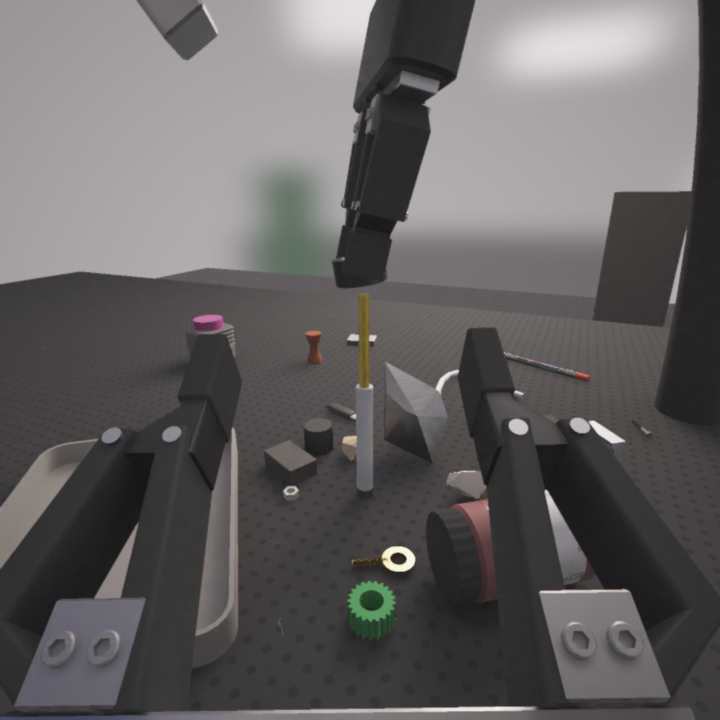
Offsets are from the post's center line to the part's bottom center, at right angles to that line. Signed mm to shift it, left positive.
-1.1 mm

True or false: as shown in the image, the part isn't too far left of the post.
False

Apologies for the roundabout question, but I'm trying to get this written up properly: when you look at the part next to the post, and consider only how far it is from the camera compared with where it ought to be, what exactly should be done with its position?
Move it closer to the camera

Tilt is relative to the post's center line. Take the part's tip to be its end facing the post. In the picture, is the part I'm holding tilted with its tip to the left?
No

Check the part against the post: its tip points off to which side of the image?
Right
